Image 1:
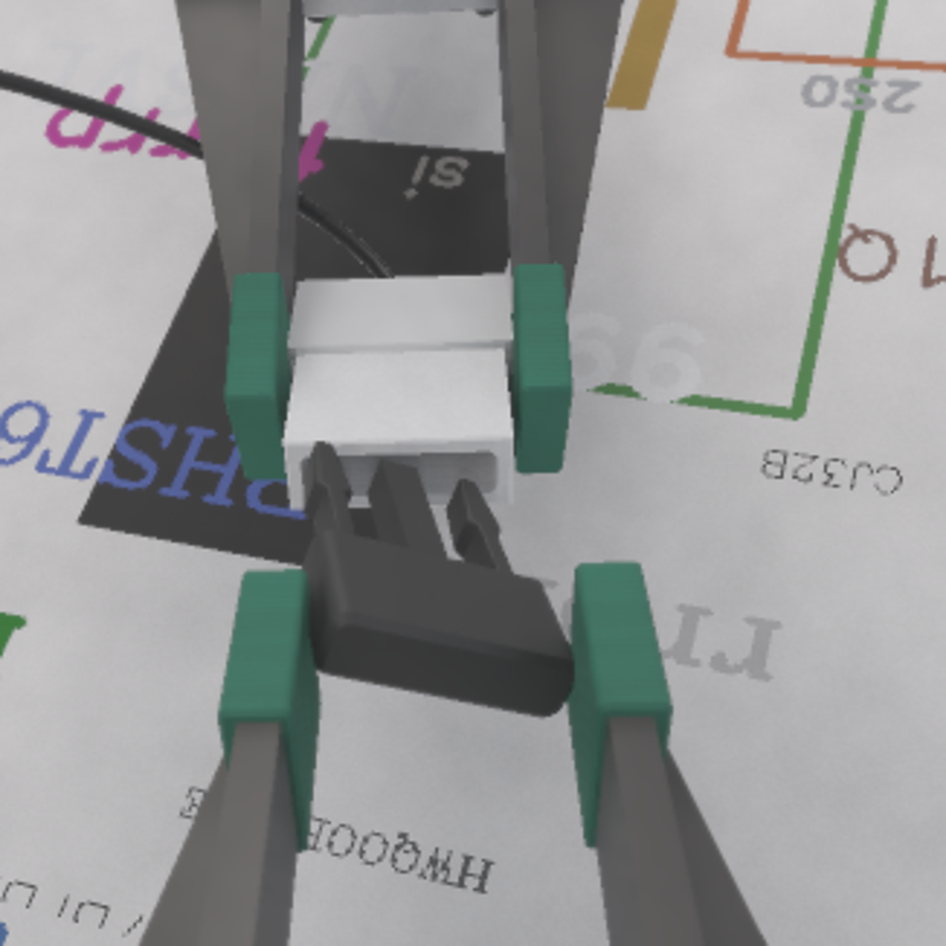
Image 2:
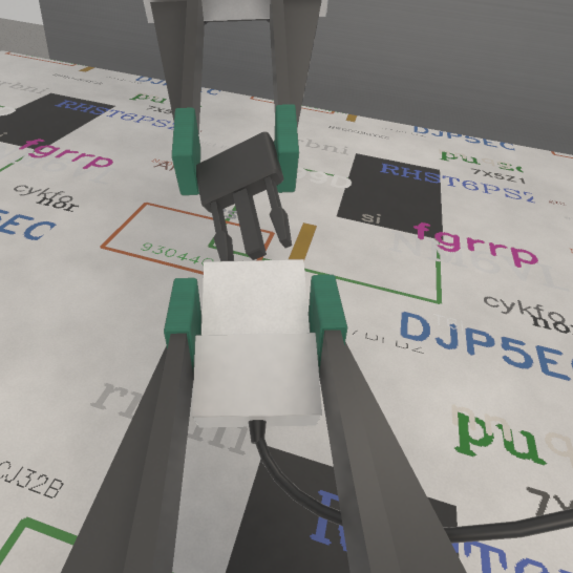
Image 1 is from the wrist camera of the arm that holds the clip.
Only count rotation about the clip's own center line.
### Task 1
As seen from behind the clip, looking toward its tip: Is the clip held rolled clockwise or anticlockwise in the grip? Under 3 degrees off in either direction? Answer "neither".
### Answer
Clockwise

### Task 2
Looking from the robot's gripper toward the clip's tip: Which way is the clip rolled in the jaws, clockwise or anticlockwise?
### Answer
Clockwise

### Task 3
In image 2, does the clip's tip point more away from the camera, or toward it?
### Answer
Toward

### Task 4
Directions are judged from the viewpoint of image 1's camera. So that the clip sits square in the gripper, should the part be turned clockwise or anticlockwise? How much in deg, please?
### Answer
23.1 degrees anticlockwise
